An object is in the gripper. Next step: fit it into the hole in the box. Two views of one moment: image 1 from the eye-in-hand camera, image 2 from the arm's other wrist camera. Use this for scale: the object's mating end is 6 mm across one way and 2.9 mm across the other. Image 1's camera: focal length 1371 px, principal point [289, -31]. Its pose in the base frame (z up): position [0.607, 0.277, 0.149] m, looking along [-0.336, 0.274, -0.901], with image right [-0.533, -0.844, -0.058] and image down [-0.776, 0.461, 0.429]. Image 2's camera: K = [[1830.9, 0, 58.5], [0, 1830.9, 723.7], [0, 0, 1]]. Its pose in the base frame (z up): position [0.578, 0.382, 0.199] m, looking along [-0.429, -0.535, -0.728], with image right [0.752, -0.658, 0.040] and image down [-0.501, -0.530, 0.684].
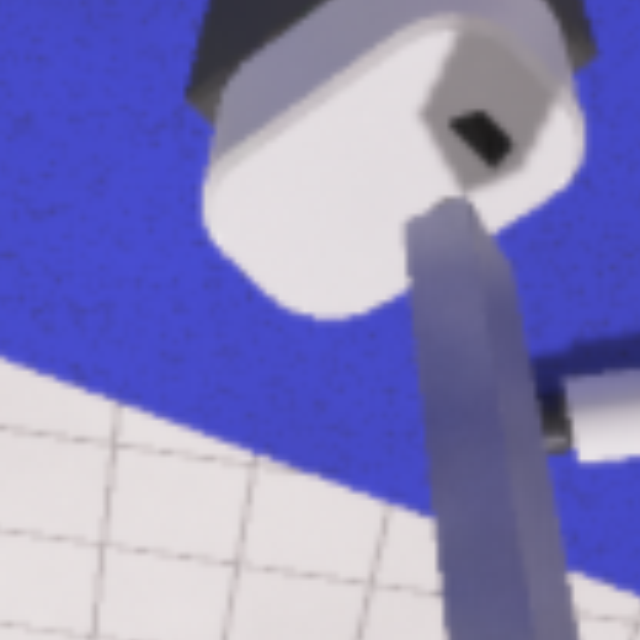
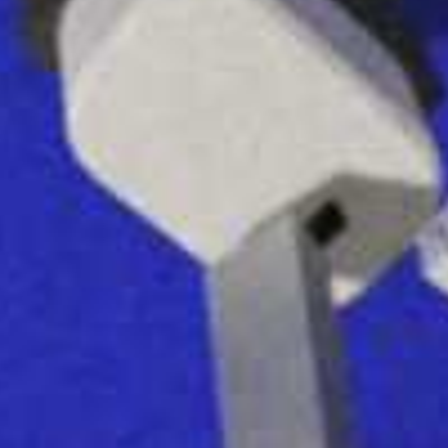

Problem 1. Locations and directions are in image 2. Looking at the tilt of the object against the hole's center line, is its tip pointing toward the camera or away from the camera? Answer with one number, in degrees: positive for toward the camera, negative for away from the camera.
2.0
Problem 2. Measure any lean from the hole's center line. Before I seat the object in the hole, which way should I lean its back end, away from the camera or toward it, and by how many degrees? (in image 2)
Toward the camera, by 2.0 degrees.
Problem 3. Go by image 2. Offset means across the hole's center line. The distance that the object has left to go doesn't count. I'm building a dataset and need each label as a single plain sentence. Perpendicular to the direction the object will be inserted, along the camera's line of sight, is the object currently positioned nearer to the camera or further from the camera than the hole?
It is positioned nearer to the camera.
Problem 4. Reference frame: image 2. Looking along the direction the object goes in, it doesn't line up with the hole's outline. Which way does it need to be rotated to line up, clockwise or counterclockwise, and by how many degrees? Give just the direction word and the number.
counterclockwise 11.4
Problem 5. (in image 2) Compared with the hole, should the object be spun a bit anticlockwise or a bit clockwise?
anticlockwise
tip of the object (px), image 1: [452, 207]
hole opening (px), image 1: [484, 137]
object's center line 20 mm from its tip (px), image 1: [477, 380]
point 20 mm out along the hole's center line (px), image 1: [503, 285]
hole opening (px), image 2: [319, 232]
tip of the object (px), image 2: [262, 231]
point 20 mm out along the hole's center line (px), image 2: [354, 350]
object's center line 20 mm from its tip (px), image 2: [279, 363]
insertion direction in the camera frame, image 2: [-0.04, -0.68, 0.73]
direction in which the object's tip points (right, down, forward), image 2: [0.01, -0.72, 0.69]
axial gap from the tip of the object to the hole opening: 2.9 mm
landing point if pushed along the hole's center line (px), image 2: [258, 216]
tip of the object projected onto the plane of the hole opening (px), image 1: [451, 188]
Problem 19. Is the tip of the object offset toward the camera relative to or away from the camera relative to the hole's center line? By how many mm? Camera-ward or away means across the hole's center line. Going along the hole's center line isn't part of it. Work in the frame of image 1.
5.0 mm away
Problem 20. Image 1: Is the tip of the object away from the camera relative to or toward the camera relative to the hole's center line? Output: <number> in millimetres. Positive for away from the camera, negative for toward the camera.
5.0
